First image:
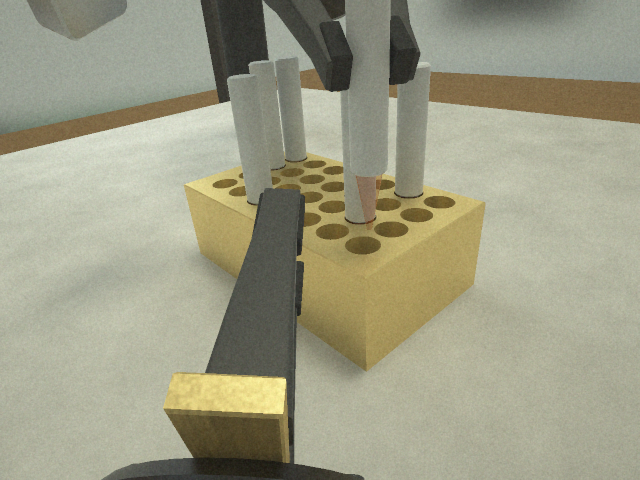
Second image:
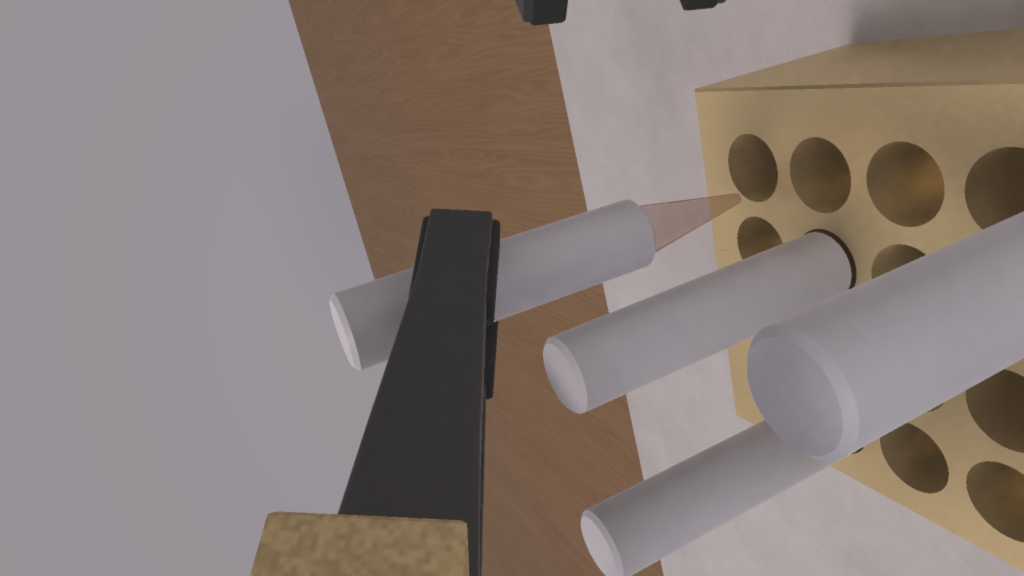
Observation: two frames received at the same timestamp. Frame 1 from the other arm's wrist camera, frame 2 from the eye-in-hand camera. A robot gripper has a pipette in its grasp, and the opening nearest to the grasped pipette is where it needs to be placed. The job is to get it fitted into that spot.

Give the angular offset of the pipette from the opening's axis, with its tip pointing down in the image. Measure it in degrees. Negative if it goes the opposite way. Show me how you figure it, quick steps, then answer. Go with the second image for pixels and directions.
Tip at x=738, y=198
50 mm back along its center line: x=547, y=263
If it were straight, that would be at x=549, y=266
The difference has a component of 3.9 px up in the image
At about 4.84 px/mm, that's 3.9 / 4.84 = 0.8 mm
Its rear end leans asin(0.8 / 50) = 1° that way, so its tip points down in the image
=> 1
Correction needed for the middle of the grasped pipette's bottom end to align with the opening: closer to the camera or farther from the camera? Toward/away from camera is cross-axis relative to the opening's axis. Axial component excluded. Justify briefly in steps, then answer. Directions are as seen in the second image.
The second image: tip at x=738, y=198, opening at x=752, y=168
The first image: tip at x=369, y=228, opening at x=362, y=245
Let g be the gap along the axis, d the offset away from the second image's camera, and s the offset downward in the second image
s ≈ 5.4 mm
In the second image it looks 4.9 mm out along the axis: 0.77 g + 0.64 d - 0.01 s = 4.9
In the first image it looks 7.2 mm out along the axis: 0.86 g - 0.21 d + 0.46 s = 7.2
Solving: g = 5.7 mm, d = 0.9 mm
=> closer
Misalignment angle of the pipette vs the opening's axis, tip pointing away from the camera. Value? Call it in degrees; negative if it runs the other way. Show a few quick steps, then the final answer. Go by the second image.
Tip at x=738, y=198
50 mm back along its center line: x=547, y=263
If it were straight, that would be at x=549, y=266
The difference has a component of 0.7 px farther from the camera
At about 1.87 px/mm, that's 0.7 / 1.87 = 0.4 mm
Its rear end leans asin(0.4 / 50) = 0° that way
=> 0
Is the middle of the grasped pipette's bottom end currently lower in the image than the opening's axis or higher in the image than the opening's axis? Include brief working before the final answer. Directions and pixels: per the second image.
Tip at x=738, y=198, opening at x=752, y=168
Gap along the axis ≈ 5.7 mm
Pushed straight in, it lands at x=757, y=191
Its miss has a component of 23.2 px down in the image
Scale that way ≈ 4.32 px/mm
Offset = 23.2 / 4.32 = 5.4 mm
=> lower
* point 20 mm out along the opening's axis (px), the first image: x=362, y=204
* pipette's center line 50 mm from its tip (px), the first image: x=368, y=116
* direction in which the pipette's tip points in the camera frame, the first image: [0.07, 0.85, 0.52]
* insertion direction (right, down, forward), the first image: [0.07, 0.86, 0.51]
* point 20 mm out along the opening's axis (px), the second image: x=682, y=192
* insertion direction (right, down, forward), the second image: [0.88, -0.33, 0.34]
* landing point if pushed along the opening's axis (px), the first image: x=369, y=239
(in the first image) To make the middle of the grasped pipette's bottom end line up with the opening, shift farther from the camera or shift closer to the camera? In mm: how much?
closer, 4.6 mm
